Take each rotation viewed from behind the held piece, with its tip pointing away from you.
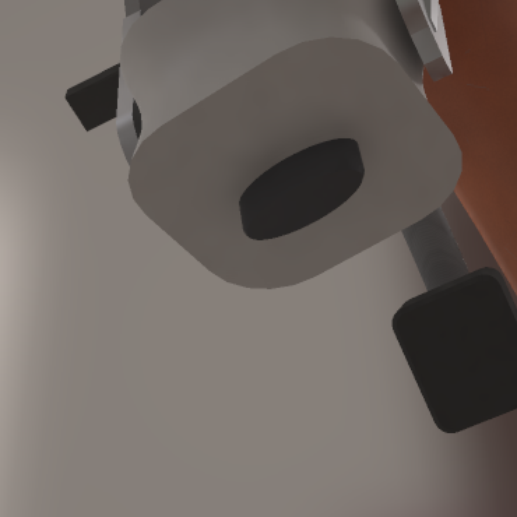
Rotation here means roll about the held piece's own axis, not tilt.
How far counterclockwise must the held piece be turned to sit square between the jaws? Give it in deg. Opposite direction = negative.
7.6
